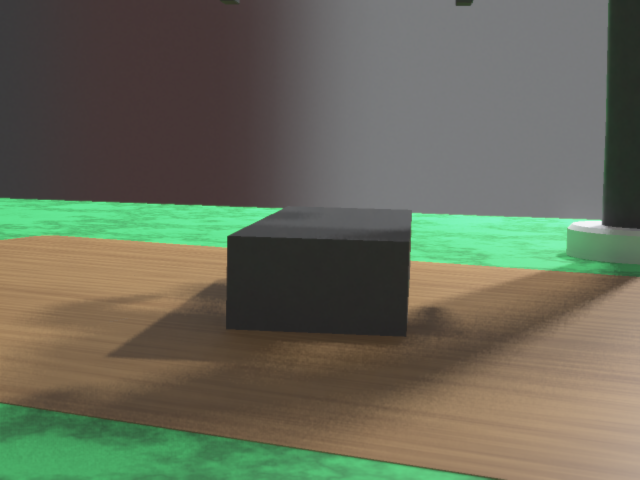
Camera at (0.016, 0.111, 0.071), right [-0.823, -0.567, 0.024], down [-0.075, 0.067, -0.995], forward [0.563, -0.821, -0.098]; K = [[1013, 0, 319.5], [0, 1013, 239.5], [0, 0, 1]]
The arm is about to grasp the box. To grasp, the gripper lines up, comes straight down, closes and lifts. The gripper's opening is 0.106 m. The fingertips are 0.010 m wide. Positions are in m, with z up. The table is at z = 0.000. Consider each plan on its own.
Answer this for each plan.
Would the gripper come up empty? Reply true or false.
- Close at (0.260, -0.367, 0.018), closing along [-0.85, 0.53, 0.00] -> true
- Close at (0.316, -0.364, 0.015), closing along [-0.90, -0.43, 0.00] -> true
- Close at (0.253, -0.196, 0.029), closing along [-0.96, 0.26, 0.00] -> true
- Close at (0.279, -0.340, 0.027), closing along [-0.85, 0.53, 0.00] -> true
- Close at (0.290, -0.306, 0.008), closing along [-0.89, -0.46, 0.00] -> false
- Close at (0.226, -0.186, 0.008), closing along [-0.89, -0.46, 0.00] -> true
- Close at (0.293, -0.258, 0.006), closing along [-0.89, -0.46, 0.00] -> true
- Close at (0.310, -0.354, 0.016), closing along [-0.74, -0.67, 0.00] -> true
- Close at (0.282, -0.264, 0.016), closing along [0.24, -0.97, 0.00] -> true
